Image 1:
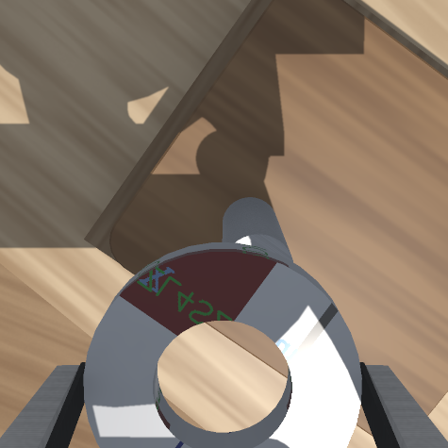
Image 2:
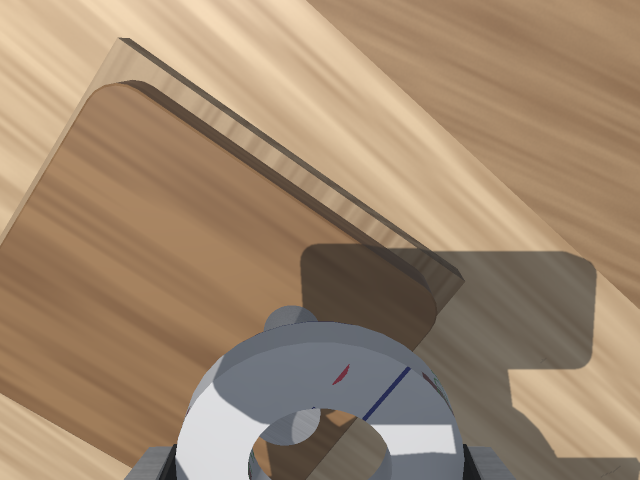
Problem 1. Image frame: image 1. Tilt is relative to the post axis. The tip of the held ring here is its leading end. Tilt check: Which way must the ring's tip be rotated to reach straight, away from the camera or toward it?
The tip must be rotated 3° toward the camera.
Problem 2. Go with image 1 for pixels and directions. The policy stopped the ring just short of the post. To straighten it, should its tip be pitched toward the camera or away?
Its tip should be pitched toward the camera.
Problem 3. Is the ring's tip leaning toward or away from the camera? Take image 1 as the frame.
It's leaning away from the camera.
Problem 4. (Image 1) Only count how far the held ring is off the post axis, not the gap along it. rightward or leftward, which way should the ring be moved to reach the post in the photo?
rightward
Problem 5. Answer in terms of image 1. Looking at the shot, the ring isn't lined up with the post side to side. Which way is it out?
Left
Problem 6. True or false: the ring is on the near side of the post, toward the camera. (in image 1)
False
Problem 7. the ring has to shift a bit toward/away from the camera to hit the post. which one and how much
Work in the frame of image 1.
toward, 9.8 mm
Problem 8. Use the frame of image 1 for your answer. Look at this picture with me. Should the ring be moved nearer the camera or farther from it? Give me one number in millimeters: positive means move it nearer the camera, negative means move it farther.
+9.8 mm
